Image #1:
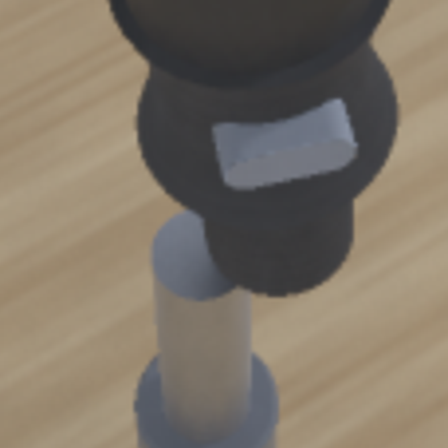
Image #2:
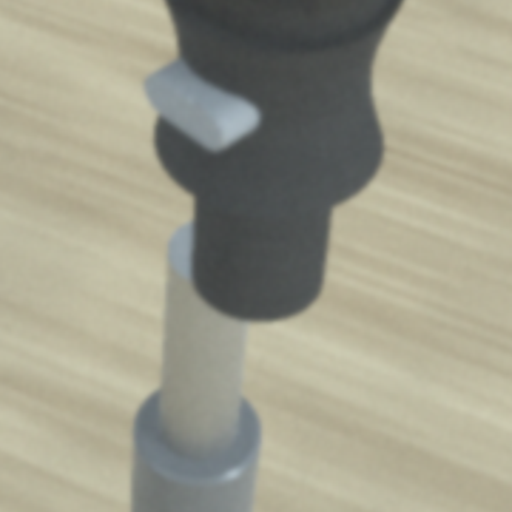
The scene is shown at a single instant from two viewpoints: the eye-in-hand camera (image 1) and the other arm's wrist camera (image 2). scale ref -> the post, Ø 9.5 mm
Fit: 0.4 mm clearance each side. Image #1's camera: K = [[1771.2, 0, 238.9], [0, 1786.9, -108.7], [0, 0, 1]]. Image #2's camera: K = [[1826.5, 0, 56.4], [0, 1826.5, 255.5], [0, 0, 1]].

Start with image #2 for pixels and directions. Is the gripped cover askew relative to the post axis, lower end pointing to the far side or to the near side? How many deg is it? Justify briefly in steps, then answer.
Lower end at x=256, y=275
30 mm back along its center line: x=275, y=47
If it were straight, that would be at x=280, y=65
The difference has a component of 18.6 px to the far side
At about 7.62 px/mm, that's 18.6 / 7.62 = 2.4 mm
Its tail end leans asin(2.4 / 30) = 5° that way, so its lower end points to the near side
Answer: near side, 5 deg
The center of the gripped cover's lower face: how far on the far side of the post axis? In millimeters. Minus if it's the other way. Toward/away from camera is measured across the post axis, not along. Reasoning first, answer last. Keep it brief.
Image #2: lower end at x=256, y=275, post at x=211, y=251
Image #1: lower end at x=279, y=230, post at x=201, y=253
Let g be the gap along the axis, d the offset away from image #2's camera, and s the offset to the right in image #2
s ≈ 5.0 mm
In image #2 it looks -2.2 mm out along the axis: 0.65 g + 0.76 d - 0.01 s = -2.2
In image #1 it looks 7.3 mm across the axis (right is positive): -0.77 d + 0.64 s = 7.3
Solving: g = 2.9 mm, d = -5.3 mm
Answer: -5.3
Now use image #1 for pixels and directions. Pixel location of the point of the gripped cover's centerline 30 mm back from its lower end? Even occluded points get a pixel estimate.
x=257, y=34
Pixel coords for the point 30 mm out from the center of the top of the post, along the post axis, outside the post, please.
x=195, y=73
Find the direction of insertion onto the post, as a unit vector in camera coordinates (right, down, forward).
[0.00, 0.63, 0.78]
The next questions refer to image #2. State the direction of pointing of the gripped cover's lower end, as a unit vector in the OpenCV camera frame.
[0.02, 0.70, 0.71]
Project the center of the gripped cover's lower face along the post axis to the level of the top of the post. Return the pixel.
x=254, y=294
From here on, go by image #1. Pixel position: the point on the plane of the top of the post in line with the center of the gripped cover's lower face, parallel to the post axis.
x=279, y=246
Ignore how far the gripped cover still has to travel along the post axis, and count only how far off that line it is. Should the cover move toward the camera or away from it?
toward
